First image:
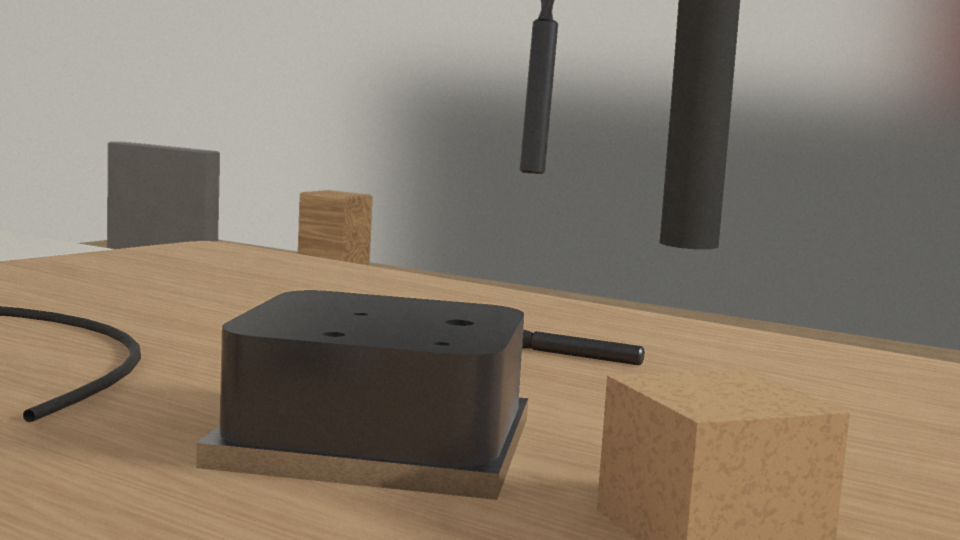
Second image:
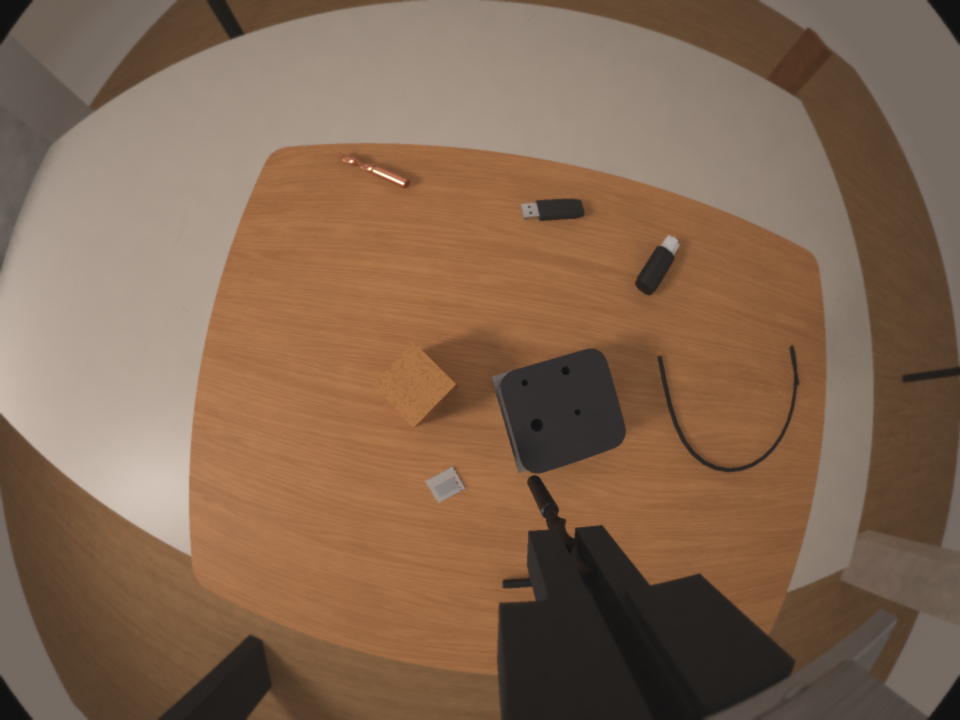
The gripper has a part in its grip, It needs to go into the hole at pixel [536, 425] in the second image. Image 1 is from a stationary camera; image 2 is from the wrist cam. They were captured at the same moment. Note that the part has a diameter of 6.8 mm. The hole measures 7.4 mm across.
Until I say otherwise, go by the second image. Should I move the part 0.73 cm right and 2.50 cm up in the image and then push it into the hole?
No. Swing the part's back end 4.4 degrees up in the image, pivoting on its leading end. Then make that move, and guide it straight in.
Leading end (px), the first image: (532, 173)
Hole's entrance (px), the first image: (459, 322)
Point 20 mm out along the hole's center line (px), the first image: (463, 243)
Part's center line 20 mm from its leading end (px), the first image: (538, 97)
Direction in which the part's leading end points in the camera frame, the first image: [-0.09, 0.99, 0.08]
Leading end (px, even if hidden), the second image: (534, 481)
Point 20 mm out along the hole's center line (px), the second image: (543, 427)
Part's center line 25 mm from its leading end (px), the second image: (543, 498)
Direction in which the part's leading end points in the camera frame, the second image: [-0.01, 0.05, 1.00]
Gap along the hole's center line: 3.71 cm
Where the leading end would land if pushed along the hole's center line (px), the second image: (524, 468)
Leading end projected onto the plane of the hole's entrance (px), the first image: (523, 311)
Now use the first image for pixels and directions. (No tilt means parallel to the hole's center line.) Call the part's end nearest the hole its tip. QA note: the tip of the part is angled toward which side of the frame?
Left
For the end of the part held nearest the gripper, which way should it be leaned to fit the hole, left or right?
left
